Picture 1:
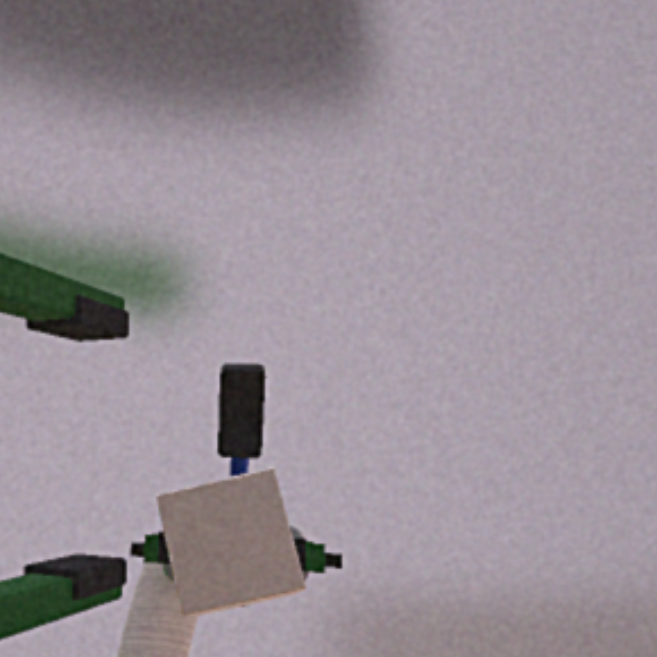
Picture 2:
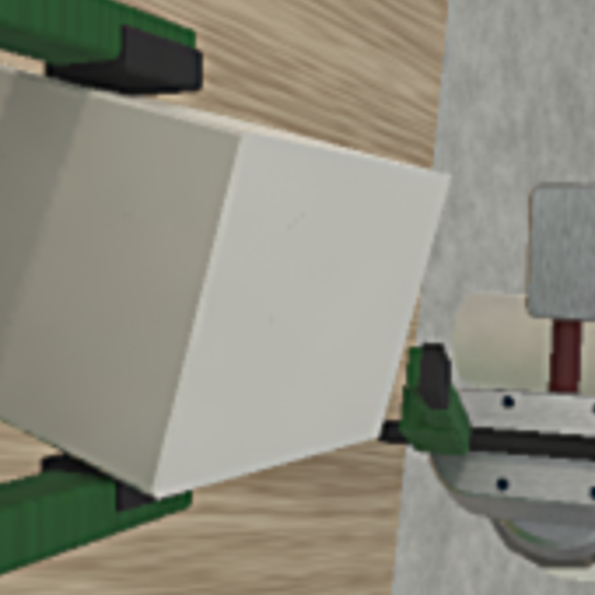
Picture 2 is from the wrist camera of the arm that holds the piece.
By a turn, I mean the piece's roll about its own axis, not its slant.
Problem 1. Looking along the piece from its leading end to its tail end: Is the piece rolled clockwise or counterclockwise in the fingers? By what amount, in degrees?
16° counterclockwise
